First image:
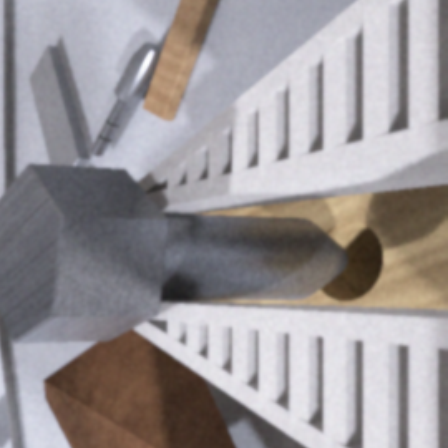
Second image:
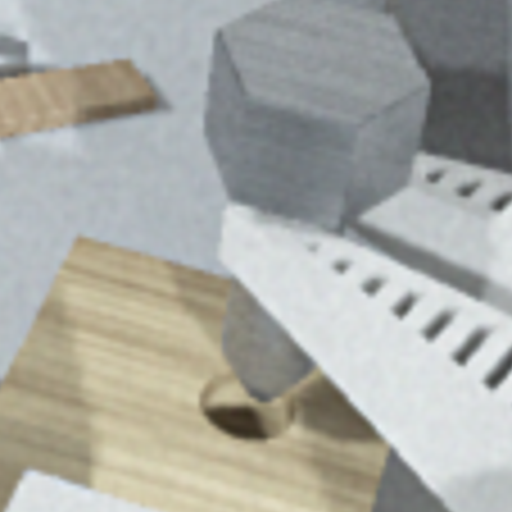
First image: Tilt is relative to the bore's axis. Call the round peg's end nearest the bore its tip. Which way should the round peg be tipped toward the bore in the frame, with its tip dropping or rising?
dropping
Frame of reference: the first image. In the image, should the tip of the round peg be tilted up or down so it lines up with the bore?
down
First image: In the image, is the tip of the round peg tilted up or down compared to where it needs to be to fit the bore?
up
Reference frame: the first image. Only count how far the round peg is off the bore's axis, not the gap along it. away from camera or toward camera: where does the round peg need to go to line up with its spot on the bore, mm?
away from camera, 2.2 mm
